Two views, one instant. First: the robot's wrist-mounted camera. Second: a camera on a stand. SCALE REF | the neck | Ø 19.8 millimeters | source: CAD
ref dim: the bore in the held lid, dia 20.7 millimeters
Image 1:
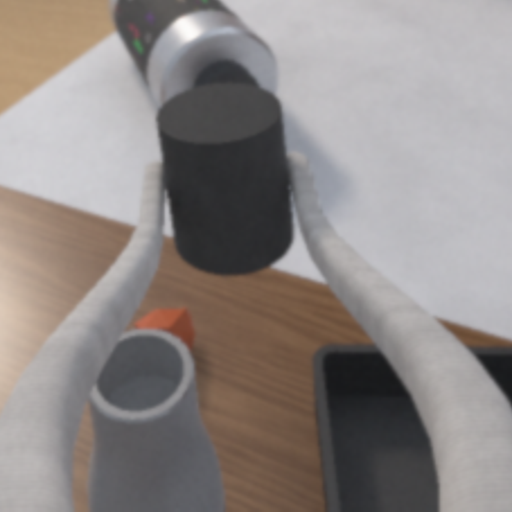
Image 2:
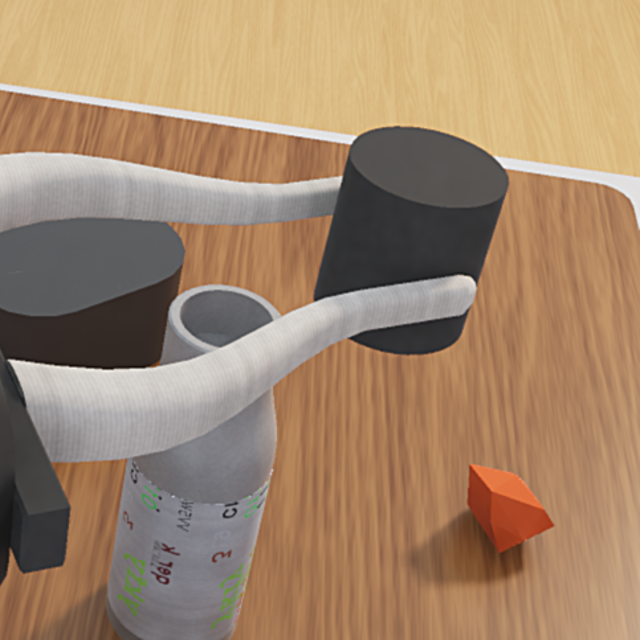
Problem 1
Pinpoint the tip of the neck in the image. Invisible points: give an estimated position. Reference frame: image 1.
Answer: x=139, y=370

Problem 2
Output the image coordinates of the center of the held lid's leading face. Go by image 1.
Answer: x=233, y=235

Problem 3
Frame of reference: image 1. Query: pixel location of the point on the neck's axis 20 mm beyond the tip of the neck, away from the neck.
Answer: x=127, y=279

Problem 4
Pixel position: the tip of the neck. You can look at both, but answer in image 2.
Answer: x=226, y=318

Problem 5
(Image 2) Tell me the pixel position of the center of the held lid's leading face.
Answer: x=387, y=310

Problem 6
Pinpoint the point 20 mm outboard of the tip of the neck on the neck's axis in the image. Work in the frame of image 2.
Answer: x=245, y=223

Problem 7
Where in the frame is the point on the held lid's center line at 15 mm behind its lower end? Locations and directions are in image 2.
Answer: x=409, y=232

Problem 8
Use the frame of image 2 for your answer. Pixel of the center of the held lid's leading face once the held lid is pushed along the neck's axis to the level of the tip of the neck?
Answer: x=370, y=376

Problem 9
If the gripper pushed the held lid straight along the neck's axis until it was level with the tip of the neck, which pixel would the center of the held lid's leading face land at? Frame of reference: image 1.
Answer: x=238, y=293

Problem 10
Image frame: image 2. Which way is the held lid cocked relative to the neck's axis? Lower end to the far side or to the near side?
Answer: Near side

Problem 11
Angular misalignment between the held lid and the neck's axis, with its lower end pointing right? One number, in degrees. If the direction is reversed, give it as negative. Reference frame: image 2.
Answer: -1

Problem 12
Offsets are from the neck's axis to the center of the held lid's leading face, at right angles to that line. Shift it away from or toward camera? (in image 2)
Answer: Away

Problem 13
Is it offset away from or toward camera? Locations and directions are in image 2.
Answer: Toward
